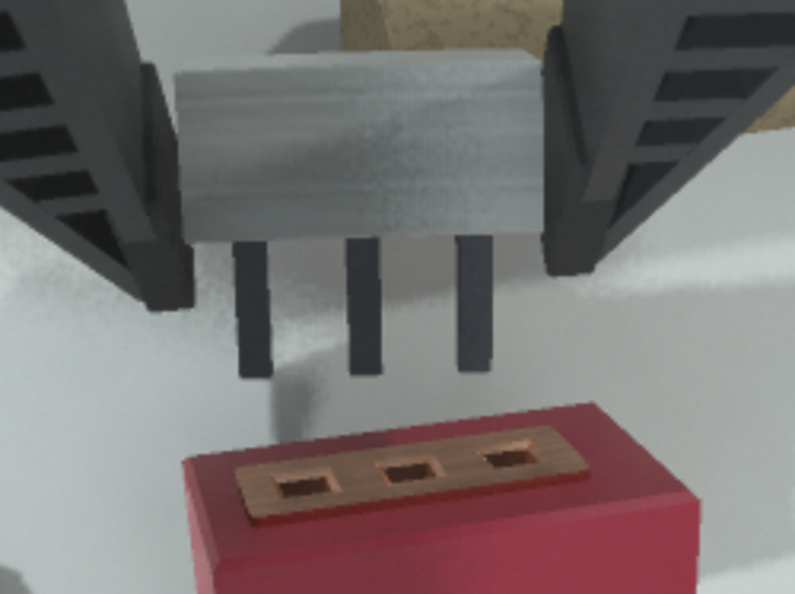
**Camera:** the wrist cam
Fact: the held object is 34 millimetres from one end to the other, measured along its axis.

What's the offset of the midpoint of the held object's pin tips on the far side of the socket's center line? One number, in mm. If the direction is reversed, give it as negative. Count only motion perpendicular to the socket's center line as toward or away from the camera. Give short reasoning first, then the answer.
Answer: Leading end at (365, 370), socket at (410, 468)
Gap along the axis ≈ 11.4 mm
Pushed straight in, it lands at (371, 466)
Its miss has a component of 4.1 px away from the camera
Scale that way ≈ 3.45 px/mm
Offset = 4.1 / 3.45 = 1.2 mm
=> 1.2

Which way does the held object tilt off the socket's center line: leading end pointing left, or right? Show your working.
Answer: Leading end at (365, 370)
30 mm back along its center line: (358, 99)
If it were straight, that would be at (347, 100)
The difference has a component of 11.1 px right
At about 9.6 px/mm, that's 11.1 / 9.6 = 1.2 mm
Its rear end leans asin(1.2 / 30) = 2° that way, so its leading end points left
=> left

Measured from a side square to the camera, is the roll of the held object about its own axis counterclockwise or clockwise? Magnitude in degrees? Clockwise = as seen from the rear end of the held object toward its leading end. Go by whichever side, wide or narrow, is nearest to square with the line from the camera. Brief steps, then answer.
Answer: Across its leading end, its midline runs from (240, 374) to (489, 367)
Square to the camera, that would run from (240, 373) to (490, 368)
So it's rolled about 2° counterclockwise
=> counterclockwise, 2°

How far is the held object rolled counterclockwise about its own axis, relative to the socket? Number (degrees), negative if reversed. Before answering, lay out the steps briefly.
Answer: Across its leading end, its midline runs from (240, 374) to (489, 367)
Matched to the socket, that would run from (241, 382) to (485, 360)
So it's rolled about 10° clockwise
=> -10

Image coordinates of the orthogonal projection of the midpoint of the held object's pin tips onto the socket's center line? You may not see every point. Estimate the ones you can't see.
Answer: (405, 372)
